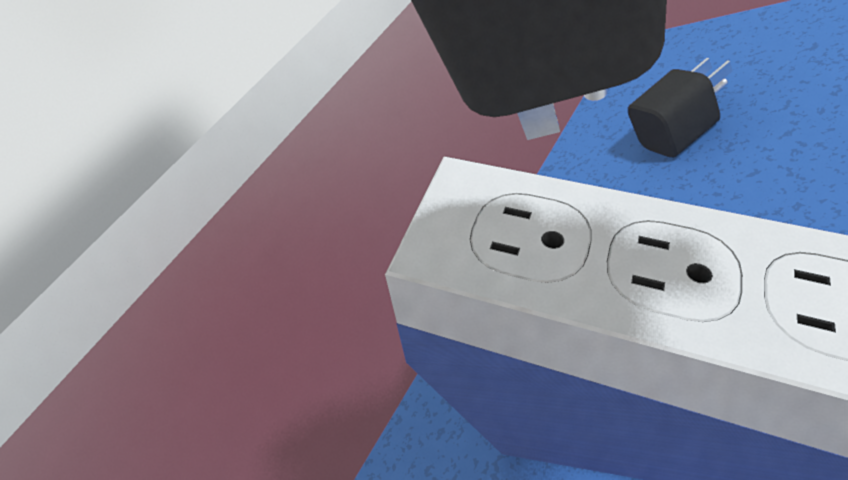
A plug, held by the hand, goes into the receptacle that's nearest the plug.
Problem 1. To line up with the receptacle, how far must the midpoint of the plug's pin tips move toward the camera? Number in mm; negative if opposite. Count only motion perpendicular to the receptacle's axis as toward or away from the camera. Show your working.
Tip at x=564, y=100, receptacle at x=530, y=234
Gap along the axis ≈ 43.0 mm
Pushed straight in, it lands at x=543, y=236
Its miss has a component of 0.4 px toward the camera
Scale that way ≈ 2.97 px/mm
Offset = 0.4 / 2.97 = 0.1 mm
So: -0.1
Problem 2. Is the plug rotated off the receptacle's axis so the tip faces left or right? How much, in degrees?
right, 13 deg
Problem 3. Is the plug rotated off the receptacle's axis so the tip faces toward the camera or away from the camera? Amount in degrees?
away, 20 deg
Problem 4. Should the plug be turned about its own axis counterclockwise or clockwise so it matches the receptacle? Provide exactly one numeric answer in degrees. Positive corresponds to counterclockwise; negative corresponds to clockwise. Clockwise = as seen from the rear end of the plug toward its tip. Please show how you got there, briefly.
Across its tip, its midline runs from x=523, y=111 to x=608, y=88
Matched to the receptacle, that would run from x=524, y=99 to x=608, y=100
So it's rolled about 20° counterclockwise
So: -20
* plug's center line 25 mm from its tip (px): x=543, y=6
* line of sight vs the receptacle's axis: 39 deg
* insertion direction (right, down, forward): [0.08, 0.62, 0.78]
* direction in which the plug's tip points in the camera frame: [0.37, 0.35, 0.86]
